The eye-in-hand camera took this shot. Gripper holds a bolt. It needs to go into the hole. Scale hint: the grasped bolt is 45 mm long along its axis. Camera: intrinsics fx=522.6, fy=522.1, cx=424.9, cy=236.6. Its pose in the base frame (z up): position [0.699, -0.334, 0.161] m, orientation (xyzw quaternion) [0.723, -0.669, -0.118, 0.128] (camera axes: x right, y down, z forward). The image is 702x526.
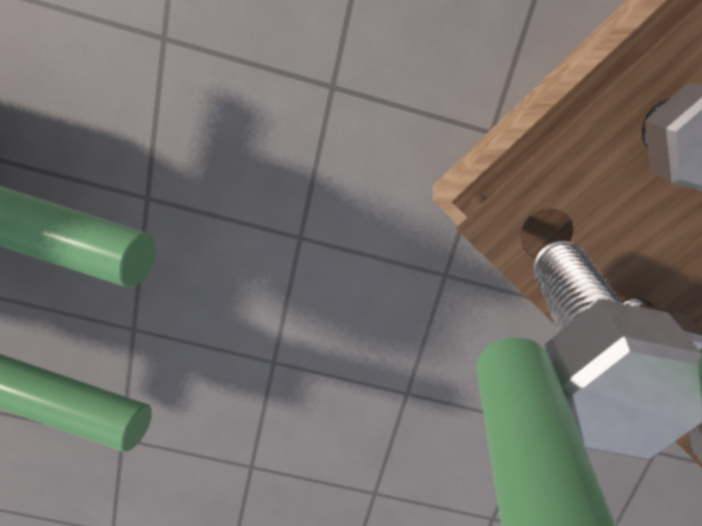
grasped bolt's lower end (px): (560, 265)
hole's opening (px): (547, 234)
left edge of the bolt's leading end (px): (533, 265)
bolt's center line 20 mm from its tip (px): (587, 313)
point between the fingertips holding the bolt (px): (619, 366)
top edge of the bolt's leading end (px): (563, 240)
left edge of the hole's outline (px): (520, 234)
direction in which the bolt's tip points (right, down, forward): [0.00, -0.38, 0.93]
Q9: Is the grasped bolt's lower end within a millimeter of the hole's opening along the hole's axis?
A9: no
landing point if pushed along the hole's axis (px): (544, 238)
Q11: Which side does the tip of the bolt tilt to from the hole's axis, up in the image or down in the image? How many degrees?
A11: 2 deg up
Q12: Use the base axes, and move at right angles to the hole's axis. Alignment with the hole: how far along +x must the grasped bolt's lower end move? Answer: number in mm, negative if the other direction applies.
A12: 1.0
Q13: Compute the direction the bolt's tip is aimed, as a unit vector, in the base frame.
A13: [0.04, 0.00, -1.00]
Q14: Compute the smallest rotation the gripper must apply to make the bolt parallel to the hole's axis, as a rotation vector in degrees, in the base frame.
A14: [0, 2, 0]
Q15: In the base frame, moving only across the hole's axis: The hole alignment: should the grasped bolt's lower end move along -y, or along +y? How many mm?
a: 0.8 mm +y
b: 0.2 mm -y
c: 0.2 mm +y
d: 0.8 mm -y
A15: d
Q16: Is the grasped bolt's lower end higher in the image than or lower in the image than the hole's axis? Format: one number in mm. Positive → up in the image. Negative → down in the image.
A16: -1.0
